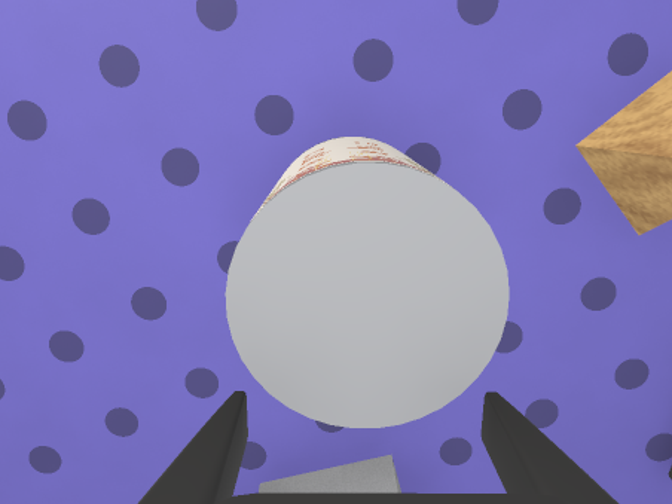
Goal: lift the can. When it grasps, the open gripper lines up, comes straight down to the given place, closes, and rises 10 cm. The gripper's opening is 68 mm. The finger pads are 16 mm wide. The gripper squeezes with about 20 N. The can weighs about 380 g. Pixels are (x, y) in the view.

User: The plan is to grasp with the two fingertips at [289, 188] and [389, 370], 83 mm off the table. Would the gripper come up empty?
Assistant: Yes.
